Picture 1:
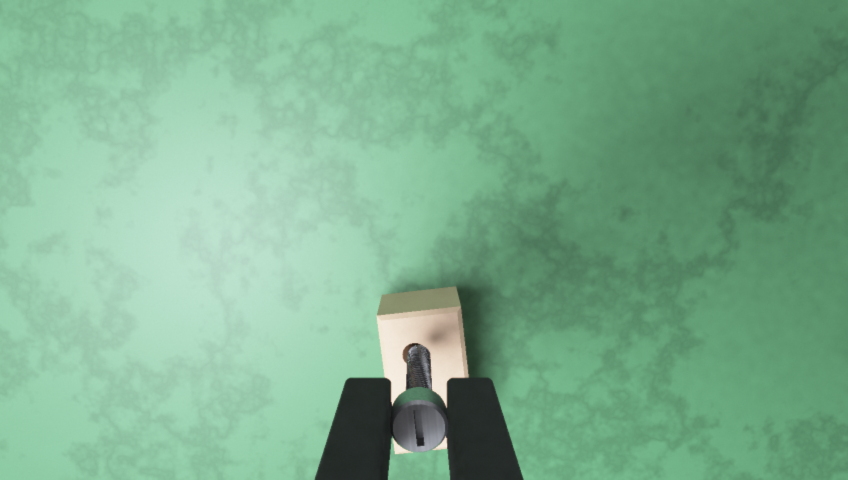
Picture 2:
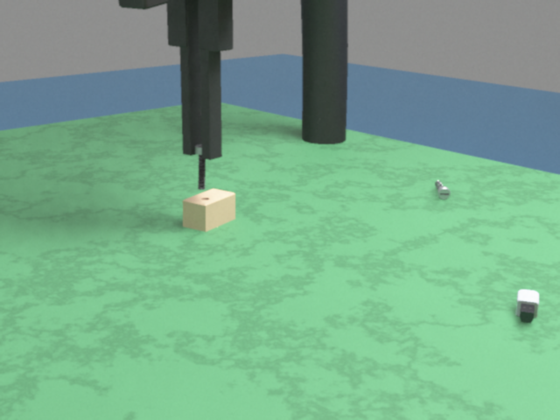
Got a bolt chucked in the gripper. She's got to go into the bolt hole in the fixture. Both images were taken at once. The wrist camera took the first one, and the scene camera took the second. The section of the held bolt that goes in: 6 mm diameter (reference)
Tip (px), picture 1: [418, 355]
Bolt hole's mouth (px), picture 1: [414, 354]
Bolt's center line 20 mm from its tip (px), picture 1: [418, 392]
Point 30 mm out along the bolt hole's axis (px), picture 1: [413, 404]
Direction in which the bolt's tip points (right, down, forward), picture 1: [0.00, -0.21, 0.98]
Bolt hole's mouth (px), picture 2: [205, 198]
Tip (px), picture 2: [201, 189]
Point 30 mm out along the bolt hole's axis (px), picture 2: [204, 162]
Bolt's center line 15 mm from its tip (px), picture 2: [201, 170]
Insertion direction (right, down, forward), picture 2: [-0.02, 0.95, 0.30]
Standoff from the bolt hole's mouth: 8.6 mm
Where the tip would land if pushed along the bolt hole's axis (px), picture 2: [201, 199]
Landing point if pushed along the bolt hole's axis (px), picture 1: [418, 343]
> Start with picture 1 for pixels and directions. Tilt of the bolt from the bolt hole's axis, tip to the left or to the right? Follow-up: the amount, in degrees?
0°
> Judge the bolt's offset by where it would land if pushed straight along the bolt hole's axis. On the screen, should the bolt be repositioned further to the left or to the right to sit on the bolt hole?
It should be repositioned further to the left.
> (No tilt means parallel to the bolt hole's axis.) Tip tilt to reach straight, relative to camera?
3° away from the camera.
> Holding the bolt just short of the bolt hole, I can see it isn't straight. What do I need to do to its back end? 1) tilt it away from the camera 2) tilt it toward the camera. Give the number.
2
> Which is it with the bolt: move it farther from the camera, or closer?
Move it farther from the camera, 3.1 mm.
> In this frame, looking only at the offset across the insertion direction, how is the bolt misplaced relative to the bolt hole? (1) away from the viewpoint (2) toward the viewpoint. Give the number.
2
